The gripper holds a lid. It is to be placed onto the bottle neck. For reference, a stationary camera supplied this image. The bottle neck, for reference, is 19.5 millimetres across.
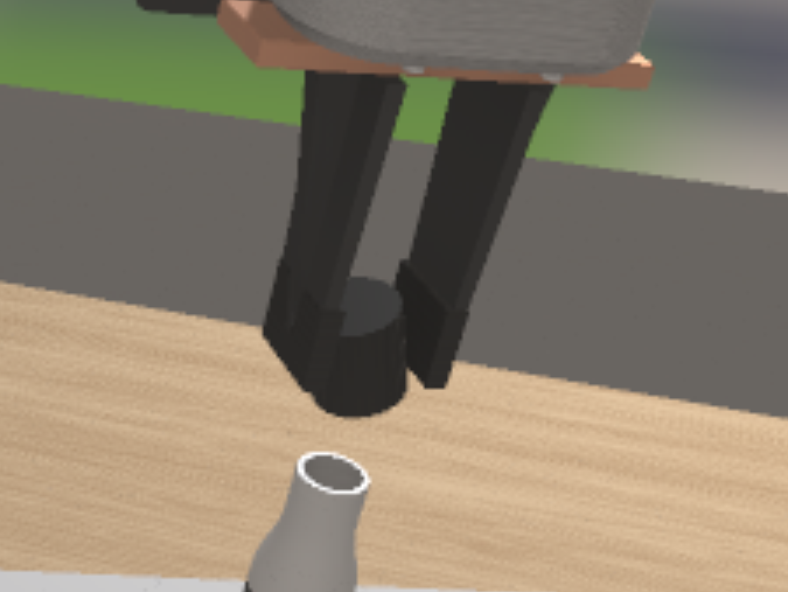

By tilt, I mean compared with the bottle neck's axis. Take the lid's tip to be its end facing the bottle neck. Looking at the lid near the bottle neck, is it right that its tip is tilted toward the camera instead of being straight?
No

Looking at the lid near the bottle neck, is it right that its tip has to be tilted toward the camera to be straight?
Yes

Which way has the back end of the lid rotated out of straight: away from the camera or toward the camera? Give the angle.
Toward the camera, 11.4°

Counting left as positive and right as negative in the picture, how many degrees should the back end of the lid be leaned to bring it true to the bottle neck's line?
-16.7°

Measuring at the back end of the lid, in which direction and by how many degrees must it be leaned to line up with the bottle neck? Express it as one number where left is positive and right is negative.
-16.7°
